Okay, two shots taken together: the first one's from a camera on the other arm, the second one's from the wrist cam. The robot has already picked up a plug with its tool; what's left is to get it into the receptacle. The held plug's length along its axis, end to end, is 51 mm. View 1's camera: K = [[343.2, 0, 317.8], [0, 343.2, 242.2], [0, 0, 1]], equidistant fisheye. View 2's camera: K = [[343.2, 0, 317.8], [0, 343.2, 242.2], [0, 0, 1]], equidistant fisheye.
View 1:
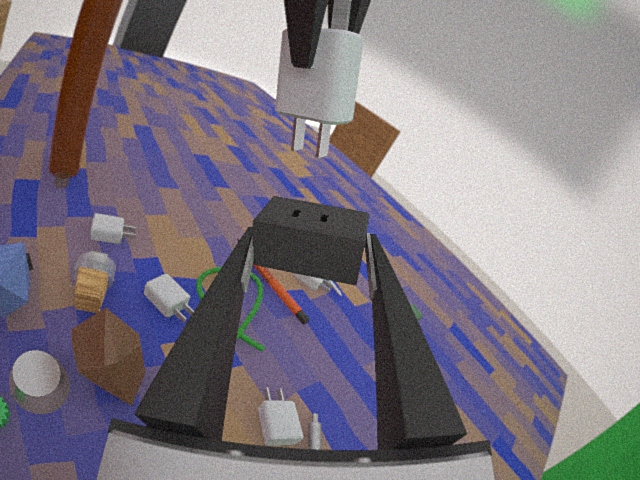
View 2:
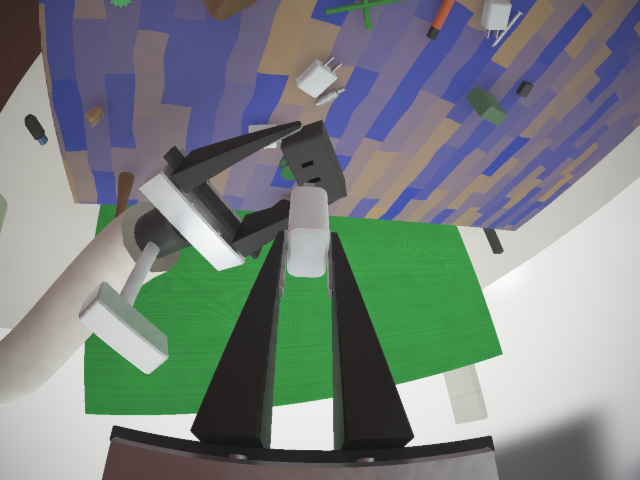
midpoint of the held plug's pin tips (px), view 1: (308, 153)
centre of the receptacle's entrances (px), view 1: (309, 215)
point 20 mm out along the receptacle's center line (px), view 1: (314, 172)
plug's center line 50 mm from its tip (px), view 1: (322, 32)
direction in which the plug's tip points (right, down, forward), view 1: [-0.11, 0.86, 0.49]
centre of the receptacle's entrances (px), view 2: (311, 172)
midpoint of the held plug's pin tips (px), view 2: (308, 193)
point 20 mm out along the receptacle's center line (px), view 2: (310, 189)
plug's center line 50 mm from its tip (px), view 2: (307, 255)
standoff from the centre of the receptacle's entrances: 28.0 mm
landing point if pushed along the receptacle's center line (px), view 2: (309, 168)
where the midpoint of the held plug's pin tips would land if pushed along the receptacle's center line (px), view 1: (303, 214)

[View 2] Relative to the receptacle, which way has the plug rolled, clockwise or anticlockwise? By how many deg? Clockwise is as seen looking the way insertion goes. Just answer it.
clockwise, 24°

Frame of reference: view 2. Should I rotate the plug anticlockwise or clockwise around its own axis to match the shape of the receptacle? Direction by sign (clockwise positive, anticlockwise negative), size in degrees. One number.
-24

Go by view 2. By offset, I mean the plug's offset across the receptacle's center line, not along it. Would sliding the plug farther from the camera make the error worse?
No

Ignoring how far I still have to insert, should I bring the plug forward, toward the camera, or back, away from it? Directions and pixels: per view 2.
I should bring it back.

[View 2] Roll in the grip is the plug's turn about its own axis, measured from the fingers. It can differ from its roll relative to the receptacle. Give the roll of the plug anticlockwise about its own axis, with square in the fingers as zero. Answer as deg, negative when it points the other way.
-2
